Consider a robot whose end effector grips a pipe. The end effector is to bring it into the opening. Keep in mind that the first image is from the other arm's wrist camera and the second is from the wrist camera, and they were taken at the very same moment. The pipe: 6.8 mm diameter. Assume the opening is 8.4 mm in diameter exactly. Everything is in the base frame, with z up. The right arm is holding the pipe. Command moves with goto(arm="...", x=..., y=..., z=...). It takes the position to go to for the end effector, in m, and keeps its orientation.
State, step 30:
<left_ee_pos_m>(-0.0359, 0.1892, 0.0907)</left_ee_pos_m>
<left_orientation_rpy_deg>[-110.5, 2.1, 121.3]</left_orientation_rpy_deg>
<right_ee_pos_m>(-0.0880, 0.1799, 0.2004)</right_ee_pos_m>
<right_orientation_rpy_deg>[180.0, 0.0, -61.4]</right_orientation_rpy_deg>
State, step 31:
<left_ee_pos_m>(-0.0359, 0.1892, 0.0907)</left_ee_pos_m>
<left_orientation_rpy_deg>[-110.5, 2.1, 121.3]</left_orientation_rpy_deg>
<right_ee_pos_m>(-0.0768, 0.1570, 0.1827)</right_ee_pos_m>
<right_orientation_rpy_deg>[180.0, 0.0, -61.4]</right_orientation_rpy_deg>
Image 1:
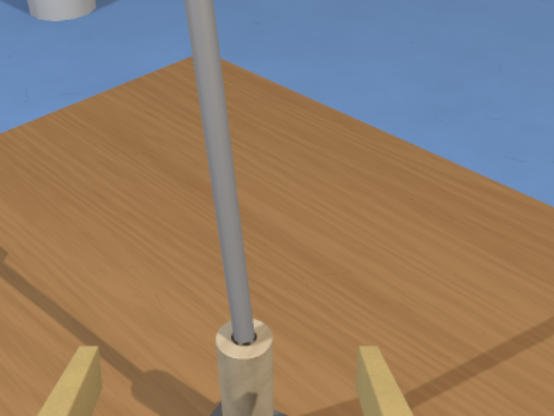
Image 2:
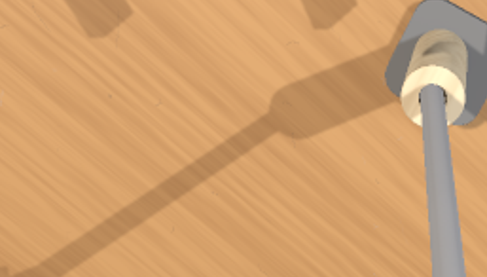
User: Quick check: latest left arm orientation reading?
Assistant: [-110.5, 2.1, 121.3]

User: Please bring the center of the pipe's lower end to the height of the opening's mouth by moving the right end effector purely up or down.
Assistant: goto(arm="right", x=-0.0768, y=0.1570, z=0.1809)

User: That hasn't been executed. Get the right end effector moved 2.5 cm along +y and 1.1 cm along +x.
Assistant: goto(arm="right", x=-0.0658, y=0.1820, z=0.1827)
